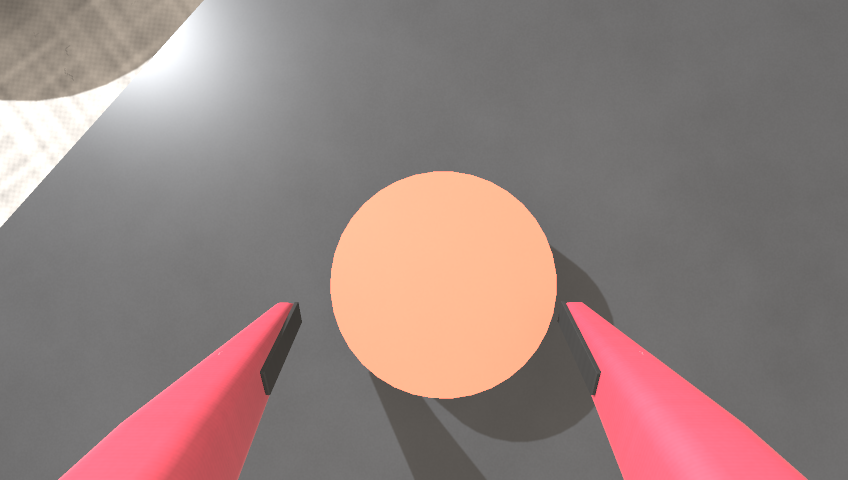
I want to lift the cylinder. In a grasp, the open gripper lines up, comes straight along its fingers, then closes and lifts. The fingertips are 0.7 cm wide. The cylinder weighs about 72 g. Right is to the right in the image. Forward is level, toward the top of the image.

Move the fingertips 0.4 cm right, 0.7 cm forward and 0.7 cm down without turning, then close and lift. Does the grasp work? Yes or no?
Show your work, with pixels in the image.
Open fingertips: [320, 286] and [563, 285]
Their height above the table: 1.5 cm
Way in: clear.
The fingers overlap it by 1.3 cm from their tips.
Width at the pads: 6.5 cm
Once gripped, the pads press on it head-on.
Weight: about 72 g
Center of mass: [441, 281]
The pads can hold that.
Answer: Yes
